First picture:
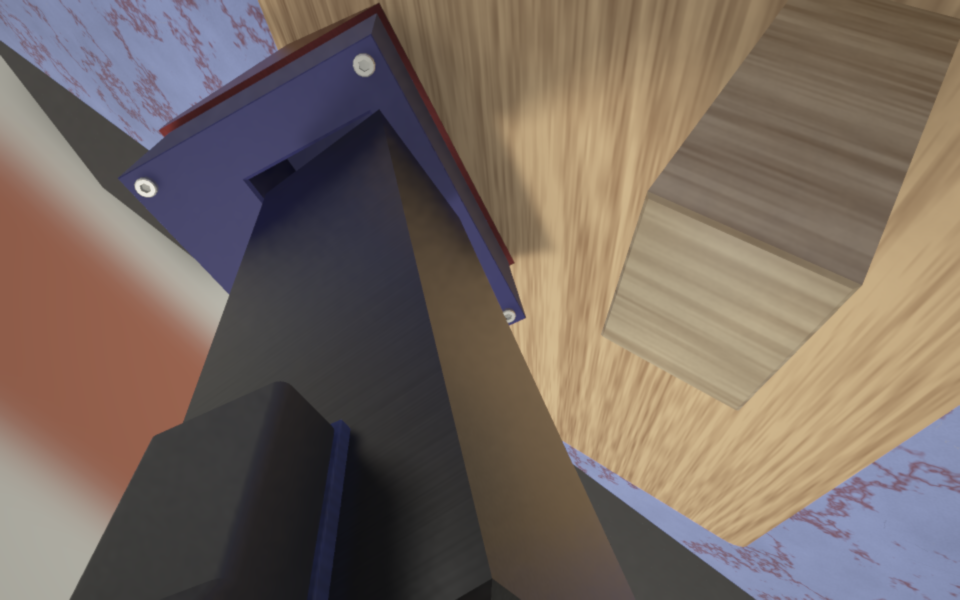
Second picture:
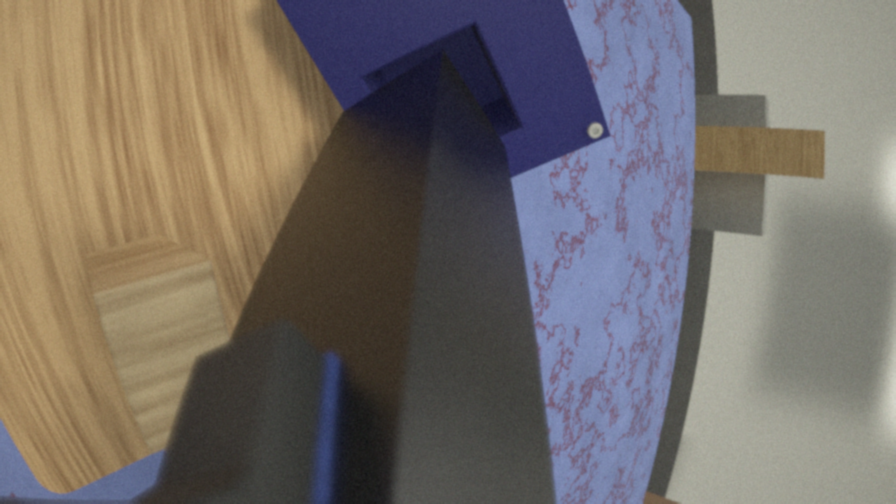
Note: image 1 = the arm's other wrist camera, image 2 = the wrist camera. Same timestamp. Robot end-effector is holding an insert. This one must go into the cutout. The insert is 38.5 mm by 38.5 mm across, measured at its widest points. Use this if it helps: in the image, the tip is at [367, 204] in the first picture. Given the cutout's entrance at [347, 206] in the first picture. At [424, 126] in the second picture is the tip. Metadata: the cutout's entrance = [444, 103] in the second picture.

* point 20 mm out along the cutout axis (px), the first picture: [341, 236]
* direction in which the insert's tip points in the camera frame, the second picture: [0.02, -0.63, 0.77]
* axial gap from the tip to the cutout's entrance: 10.0 mm
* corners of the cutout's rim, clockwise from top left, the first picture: [247, 180], [369, 114], [437, 229], [329, 283]
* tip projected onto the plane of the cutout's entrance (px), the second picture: [424, 116]
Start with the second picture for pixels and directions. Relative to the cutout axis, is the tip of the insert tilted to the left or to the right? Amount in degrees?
right, 5°
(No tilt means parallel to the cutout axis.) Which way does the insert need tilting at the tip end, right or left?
Left
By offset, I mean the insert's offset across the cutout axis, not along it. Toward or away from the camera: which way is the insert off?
Away from the camera
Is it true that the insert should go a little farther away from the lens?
No
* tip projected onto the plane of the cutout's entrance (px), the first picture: [369, 191]
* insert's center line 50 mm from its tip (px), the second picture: [410, 213]
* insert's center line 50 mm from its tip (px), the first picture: [375, 290]
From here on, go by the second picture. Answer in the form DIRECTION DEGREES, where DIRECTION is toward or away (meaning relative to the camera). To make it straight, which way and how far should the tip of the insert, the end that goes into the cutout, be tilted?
away 3
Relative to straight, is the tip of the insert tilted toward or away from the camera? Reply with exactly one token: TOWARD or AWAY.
TOWARD
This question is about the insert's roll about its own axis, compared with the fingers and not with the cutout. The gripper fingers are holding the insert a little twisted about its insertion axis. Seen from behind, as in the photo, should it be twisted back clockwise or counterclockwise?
Clockwise
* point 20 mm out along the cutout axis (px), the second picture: [448, 123]
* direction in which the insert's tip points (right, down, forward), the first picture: [-0.21, -0.51, 0.84]
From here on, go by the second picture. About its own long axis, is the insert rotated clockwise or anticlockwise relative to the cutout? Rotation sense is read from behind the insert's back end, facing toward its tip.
anticlockwise
